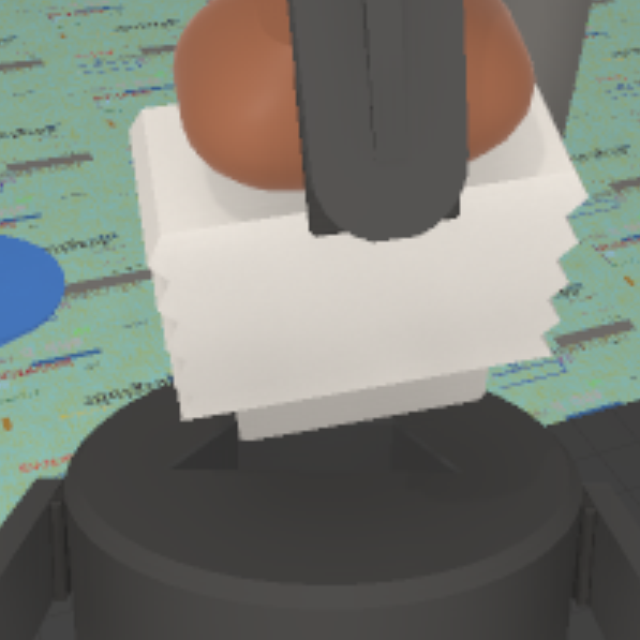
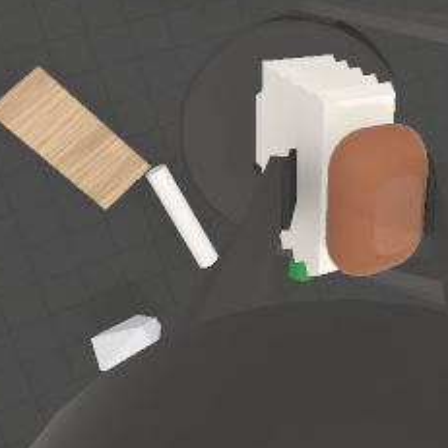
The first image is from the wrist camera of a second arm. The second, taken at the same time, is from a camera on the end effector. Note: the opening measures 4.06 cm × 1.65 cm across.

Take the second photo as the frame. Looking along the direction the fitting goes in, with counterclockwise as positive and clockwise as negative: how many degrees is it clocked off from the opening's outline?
11°
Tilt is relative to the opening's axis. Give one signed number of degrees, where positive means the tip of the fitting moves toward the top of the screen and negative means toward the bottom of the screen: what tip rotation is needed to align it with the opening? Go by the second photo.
-8
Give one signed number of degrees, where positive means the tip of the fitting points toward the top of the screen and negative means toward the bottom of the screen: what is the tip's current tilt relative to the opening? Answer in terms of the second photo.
8
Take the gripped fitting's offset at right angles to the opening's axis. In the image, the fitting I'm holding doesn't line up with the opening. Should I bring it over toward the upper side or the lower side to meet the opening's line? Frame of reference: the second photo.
lower
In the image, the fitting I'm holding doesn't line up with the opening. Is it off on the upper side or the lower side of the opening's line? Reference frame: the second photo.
upper
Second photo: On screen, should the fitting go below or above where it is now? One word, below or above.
below
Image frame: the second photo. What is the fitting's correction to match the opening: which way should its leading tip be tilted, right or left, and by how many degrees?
Right, 31 degrees
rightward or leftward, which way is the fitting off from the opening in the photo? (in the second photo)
leftward
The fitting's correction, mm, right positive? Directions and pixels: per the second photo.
2 mm
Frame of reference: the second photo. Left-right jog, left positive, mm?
-2 mm
